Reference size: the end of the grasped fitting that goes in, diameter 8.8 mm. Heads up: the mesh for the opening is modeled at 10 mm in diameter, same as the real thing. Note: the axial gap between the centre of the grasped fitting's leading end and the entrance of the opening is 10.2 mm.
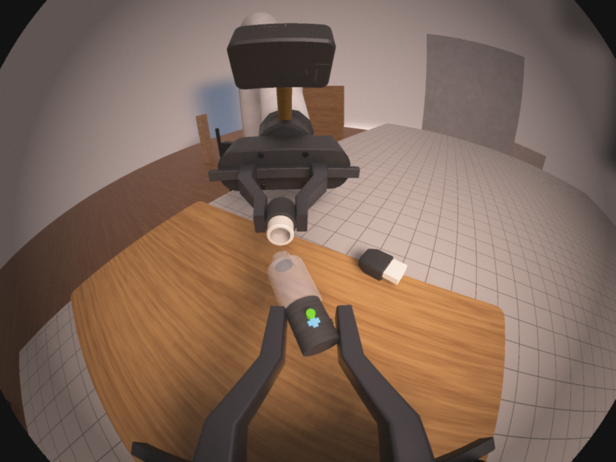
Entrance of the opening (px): (280, 235)
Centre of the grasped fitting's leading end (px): (280, 257)
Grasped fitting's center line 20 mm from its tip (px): (295, 291)
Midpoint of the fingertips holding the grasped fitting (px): (311, 313)
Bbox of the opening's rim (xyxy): [270, 227, 290, 243]
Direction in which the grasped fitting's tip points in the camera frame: [-0.40, -0.63, 0.67]
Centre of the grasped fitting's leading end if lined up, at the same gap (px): (279, 250)
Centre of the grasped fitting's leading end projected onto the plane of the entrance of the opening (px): (280, 242)
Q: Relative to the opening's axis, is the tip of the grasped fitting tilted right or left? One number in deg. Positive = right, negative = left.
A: -18.9
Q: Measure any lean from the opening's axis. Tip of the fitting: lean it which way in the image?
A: Right
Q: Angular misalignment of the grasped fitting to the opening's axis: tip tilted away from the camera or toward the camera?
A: Toward
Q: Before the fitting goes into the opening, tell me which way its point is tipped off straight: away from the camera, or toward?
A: Toward
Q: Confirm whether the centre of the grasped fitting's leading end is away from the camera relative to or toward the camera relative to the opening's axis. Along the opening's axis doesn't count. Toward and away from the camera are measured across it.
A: Away
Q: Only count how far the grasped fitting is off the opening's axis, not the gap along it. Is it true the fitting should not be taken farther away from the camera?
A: Yes
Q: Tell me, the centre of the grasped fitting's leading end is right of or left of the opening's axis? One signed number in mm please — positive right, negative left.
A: 0.4
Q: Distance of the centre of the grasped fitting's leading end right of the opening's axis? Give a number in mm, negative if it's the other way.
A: 0.4
